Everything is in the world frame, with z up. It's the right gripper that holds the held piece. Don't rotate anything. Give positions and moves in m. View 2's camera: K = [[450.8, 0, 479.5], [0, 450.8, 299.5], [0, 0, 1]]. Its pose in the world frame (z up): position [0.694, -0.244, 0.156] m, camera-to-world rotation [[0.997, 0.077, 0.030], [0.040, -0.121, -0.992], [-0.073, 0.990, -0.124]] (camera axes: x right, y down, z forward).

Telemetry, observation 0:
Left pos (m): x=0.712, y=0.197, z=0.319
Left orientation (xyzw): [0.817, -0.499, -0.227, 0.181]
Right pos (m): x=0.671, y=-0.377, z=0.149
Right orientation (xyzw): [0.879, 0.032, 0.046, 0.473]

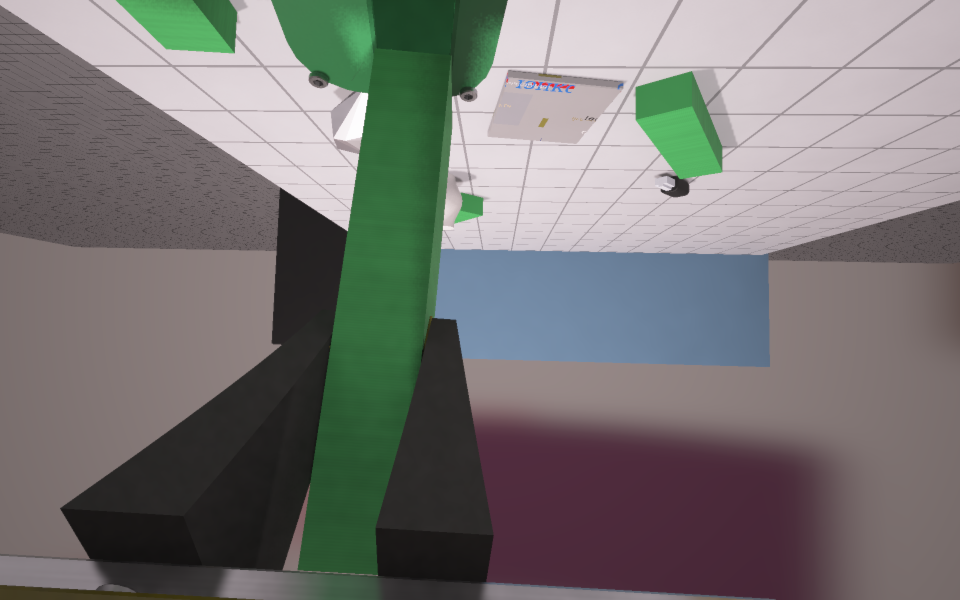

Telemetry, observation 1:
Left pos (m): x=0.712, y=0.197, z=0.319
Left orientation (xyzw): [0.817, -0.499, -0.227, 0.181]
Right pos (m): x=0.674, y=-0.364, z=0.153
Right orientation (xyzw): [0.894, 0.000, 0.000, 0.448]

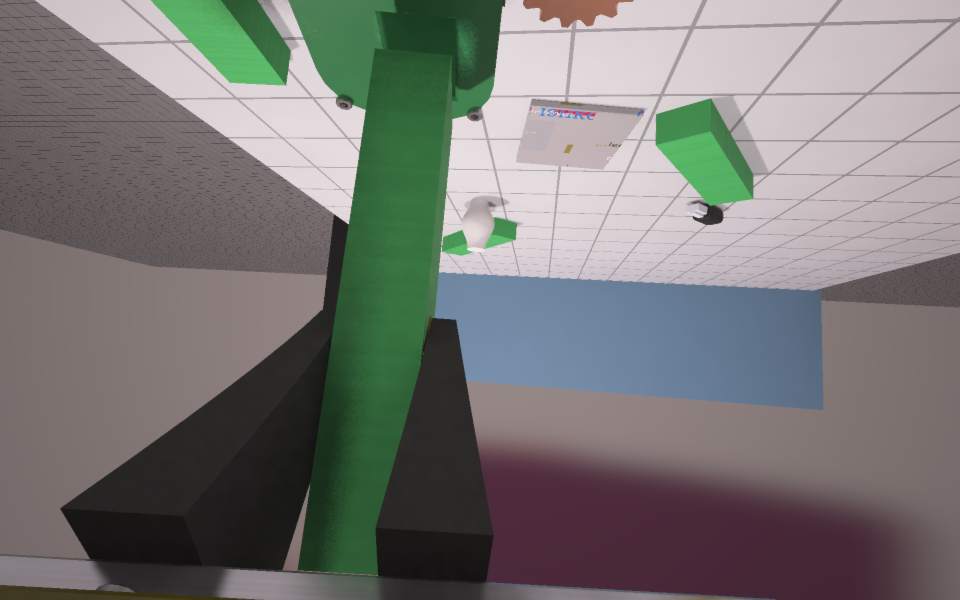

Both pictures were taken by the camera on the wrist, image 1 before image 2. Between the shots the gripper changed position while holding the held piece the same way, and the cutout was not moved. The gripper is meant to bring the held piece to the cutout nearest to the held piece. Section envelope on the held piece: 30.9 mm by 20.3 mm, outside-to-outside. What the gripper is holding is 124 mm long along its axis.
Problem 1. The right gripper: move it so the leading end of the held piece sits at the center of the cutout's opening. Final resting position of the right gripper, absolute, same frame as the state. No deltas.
x=0.674, y=-0.365, z=0.142
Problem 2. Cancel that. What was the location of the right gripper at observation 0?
x=0.671, y=-0.377, z=0.149
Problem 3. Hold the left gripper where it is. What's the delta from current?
x=0.000, y=0.000, z=0.000
